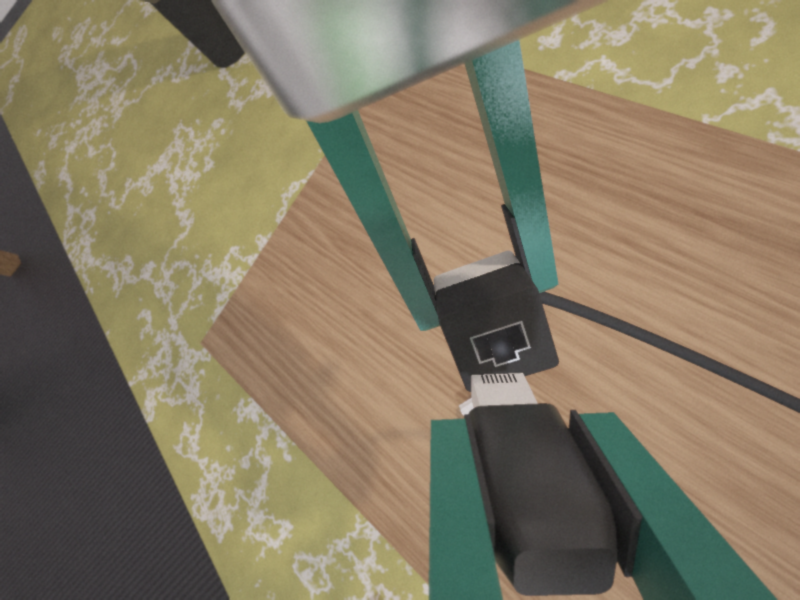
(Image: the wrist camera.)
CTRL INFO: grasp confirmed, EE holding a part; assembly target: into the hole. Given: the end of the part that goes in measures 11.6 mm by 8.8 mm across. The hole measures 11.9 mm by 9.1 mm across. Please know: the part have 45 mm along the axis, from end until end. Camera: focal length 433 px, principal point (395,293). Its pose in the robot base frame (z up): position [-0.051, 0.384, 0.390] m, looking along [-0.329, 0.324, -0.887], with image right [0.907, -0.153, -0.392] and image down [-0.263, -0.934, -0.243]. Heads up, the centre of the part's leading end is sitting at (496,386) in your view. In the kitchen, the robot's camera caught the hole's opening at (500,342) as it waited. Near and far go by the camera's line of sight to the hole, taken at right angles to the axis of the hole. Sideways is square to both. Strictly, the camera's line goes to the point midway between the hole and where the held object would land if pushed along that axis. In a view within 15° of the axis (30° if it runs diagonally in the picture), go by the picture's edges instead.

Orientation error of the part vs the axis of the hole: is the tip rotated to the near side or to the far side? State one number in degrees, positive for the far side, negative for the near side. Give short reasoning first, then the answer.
If it were straight, the part would be seen about 37° from end-on
It's seen about 34° from end-on
Its tail end leans 37 - 34 = 3° to the near side, so its tip points to the far side
Answer: +3
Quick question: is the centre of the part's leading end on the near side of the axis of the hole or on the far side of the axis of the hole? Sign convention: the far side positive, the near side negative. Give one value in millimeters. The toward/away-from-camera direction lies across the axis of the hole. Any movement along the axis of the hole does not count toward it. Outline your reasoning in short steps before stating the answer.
Tip at (496,386), hole at (500,342)
Gap along the axis ≈ 8.0 mm
Pushed straight in, it lands at (490,367)
Its miss has a component of 20.5 px to the far side
Scale that way ≈ 3.5 px/mm
Offset = 20.5 / 3.5 = 5.9 mm
Answer: +5.9
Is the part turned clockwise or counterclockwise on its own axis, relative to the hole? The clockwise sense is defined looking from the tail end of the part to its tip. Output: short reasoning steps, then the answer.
Across its tip, its midline runs from (471,387) to (521,385)
Matched to the hole, that would run from (472,393) to (520,378)
So it's rolled about 18° clockwise
Answer: clockwise
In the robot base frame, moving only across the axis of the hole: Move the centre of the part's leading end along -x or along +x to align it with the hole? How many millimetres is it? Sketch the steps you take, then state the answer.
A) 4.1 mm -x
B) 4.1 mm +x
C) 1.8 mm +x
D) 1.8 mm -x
Move right ≈ 4.0 mm, along [0.99, 0.10, -0.14]
Move to the far side ≈ -5.9 mm, along [-0.02, -0.74, -0.67]
x: 4.0 × 0.99 + -5.9 × -0.02 = 4.1 mm
Answer: B
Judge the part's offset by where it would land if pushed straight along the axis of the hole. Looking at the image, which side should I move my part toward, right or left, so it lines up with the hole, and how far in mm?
Right, 4.0 mm
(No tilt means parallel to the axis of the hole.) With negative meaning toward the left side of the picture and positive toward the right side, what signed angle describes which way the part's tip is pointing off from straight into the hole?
-2°
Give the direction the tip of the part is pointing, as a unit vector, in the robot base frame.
[-0.20, 0.62, -0.76]
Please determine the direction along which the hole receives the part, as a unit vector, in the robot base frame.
[-0.17, 0.66, -0.73]
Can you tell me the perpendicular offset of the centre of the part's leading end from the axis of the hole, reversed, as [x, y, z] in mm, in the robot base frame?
[4.1, 4.7, 3.4]
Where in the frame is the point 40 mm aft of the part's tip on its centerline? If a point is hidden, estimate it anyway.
(551,537)
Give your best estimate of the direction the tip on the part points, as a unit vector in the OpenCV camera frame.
[0.02, -0.34, 0.94]
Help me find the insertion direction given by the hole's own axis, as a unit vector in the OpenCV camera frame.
[0.03, -0.40, 0.92]
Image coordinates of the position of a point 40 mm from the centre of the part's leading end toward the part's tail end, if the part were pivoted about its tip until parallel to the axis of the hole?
(546,548)
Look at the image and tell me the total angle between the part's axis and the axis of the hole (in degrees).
3°
